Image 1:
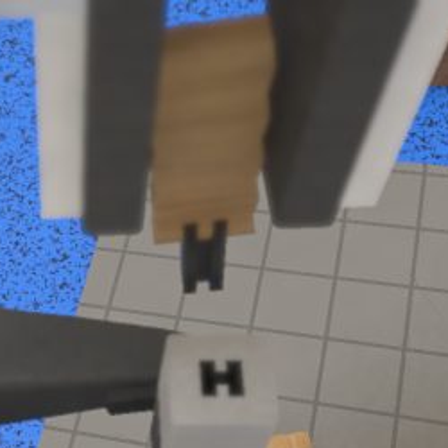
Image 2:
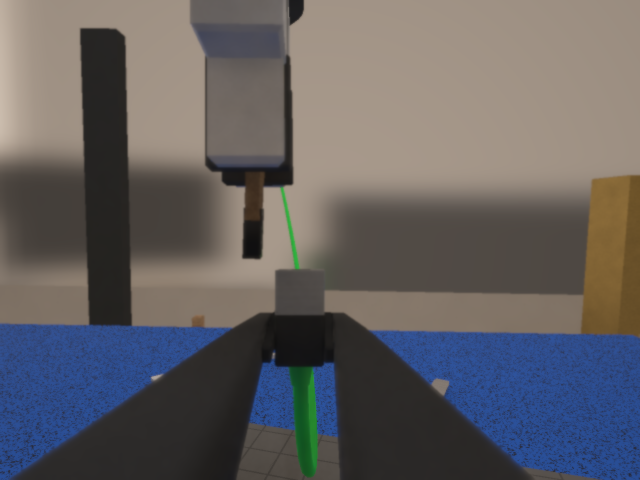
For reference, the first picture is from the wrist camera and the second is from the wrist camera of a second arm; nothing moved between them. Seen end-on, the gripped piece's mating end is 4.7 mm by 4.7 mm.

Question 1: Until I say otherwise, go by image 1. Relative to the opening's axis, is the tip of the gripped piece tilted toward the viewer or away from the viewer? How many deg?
4.4° away

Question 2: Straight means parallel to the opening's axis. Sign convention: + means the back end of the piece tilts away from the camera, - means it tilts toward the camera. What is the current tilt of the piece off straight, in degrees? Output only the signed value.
-4.4

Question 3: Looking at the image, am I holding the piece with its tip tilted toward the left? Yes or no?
No

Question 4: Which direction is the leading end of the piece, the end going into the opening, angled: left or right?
right

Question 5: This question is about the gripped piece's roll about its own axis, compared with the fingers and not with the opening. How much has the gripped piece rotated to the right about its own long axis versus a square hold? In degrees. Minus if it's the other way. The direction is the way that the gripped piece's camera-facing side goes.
0.1

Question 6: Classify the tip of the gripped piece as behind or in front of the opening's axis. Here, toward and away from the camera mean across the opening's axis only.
Behind

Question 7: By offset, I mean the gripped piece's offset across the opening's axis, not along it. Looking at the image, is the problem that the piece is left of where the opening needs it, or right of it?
It's left of it.

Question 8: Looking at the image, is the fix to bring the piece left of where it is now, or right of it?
The fix is to bring it right.
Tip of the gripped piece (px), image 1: x=201, y=276
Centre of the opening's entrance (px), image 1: x=221, y=378
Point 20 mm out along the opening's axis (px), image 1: x=253, y=275
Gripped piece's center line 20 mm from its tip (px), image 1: x=204, y=165
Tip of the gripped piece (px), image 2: x=252, y=258
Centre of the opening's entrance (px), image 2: x=300, y=269
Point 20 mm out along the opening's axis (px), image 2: x=300, y=195
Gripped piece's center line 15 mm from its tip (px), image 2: x=254, y=200
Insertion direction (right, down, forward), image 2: [0.00, 1.00, -0.04]
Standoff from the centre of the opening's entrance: 0.003 m
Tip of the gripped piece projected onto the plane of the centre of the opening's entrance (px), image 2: x=252, y=270
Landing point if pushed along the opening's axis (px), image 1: x=197, y=292

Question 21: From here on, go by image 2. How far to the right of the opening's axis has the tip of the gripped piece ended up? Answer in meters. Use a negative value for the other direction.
-0.013

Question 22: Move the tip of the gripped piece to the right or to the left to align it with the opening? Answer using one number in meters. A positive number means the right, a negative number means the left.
0.013

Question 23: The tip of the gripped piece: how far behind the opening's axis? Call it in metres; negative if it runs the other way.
-0.001

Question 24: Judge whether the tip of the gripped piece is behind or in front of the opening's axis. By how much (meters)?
0.001 m in front
